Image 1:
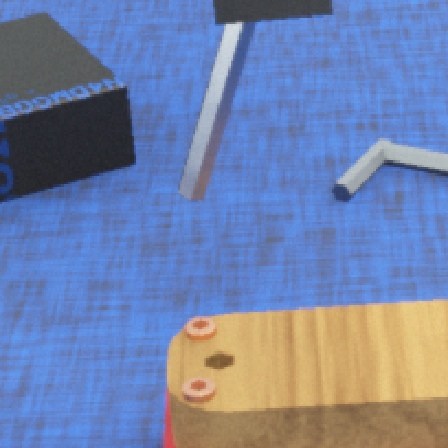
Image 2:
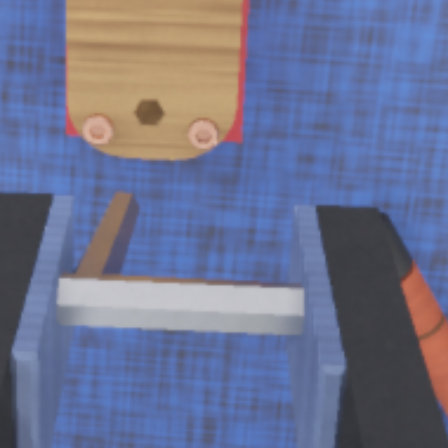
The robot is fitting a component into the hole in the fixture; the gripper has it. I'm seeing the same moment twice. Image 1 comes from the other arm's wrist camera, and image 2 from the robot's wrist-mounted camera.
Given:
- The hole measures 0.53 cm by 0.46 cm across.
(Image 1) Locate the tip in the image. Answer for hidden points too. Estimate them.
(190, 194)
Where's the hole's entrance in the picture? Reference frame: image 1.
(219, 360)
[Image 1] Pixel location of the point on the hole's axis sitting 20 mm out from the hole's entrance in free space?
(208, 255)
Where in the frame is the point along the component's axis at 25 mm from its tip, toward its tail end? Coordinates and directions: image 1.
(231, 53)
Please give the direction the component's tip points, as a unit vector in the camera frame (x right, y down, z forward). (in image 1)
[-0.28, 0.80, 0.52]
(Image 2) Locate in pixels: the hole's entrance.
(149, 113)
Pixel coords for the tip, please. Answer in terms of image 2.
(123, 206)
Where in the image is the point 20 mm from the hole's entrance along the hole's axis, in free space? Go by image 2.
(142, 164)
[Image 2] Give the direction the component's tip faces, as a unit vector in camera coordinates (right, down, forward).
[0.02, 0.02, 1.00]
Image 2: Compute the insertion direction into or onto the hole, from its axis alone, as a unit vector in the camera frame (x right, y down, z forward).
[0.04, -0.31, 0.95]
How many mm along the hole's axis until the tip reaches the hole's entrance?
30.3 mm
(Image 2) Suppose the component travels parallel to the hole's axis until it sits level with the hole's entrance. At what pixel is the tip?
(137, 123)
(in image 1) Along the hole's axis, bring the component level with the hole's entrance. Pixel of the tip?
(207, 354)
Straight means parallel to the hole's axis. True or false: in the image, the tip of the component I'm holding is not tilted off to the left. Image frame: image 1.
False
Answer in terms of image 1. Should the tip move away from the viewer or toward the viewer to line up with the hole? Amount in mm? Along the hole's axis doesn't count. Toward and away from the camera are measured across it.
Toward, 2.1 mm
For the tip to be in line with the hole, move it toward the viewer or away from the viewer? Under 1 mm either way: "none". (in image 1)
Toward
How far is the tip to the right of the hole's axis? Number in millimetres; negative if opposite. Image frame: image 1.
-1.9
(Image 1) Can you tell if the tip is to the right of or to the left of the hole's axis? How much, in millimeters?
Left, 1.9 mm
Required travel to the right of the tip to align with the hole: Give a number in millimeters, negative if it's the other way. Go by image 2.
1.7
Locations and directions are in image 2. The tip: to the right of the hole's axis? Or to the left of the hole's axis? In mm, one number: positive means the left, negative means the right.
1.7
